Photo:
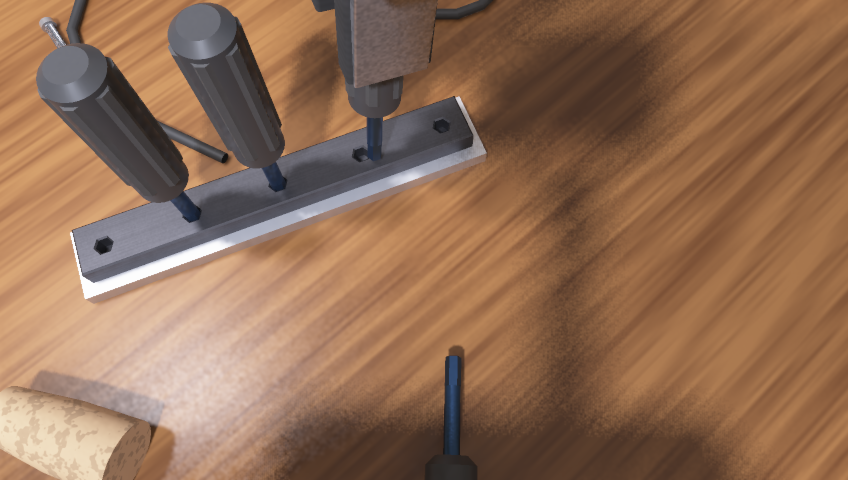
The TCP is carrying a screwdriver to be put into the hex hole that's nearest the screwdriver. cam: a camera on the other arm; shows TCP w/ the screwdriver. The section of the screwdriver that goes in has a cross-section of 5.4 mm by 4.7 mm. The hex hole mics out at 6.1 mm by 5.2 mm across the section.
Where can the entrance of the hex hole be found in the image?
(361, 153)
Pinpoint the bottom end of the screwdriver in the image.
(374, 155)
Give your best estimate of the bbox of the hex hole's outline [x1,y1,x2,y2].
[353, 146, 368, 160]
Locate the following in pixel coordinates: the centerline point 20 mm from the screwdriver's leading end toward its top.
(374, 123)
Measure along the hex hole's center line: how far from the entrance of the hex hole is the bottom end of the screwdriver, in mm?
3 mm
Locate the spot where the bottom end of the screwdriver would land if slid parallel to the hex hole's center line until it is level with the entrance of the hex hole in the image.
(375, 159)
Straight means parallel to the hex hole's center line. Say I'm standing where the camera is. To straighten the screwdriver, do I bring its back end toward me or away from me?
Toward
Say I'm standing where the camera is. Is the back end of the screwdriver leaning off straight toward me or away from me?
Away
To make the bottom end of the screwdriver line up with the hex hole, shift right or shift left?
left
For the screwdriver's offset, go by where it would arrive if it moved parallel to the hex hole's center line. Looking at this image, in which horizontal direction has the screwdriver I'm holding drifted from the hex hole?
To the right.
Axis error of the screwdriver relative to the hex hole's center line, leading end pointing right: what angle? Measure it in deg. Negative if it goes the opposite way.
-5
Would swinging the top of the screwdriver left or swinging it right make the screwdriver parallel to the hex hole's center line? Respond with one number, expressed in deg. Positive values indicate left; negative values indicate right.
5
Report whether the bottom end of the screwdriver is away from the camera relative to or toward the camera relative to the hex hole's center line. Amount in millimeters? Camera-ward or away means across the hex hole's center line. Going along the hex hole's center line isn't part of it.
4 mm toward
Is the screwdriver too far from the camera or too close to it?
Too close to the camera, by 4 mm.
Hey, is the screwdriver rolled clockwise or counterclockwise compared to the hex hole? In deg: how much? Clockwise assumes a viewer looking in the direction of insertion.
0°
